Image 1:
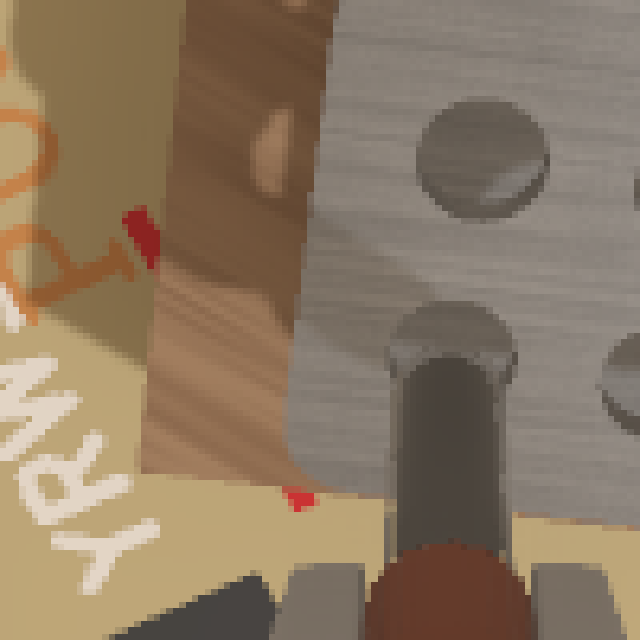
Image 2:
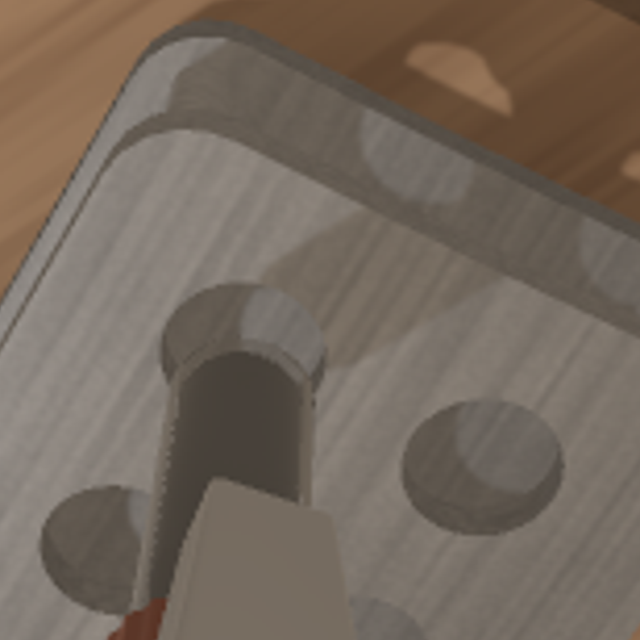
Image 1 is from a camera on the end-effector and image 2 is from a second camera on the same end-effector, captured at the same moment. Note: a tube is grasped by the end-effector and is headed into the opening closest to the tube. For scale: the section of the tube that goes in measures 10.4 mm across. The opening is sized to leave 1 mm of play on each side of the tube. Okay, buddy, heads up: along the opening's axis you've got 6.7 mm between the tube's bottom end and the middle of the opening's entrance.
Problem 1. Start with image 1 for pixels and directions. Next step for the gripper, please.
It's lined up and straight, so slide it straight in.
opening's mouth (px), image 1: [452, 358]
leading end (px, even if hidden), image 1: [448, 390]
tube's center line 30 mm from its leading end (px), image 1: [448, 575]
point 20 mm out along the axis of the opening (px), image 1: [453, 467]
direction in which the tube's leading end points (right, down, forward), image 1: [0.00, -0.31, 0.95]
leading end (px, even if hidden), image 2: [242, 394]
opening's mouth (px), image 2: [242, 356]
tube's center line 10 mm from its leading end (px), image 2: [234, 464]
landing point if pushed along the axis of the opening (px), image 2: [247, 352]
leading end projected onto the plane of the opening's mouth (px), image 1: [448, 356]
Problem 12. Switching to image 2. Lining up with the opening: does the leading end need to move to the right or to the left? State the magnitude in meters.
left, 0.0003 m
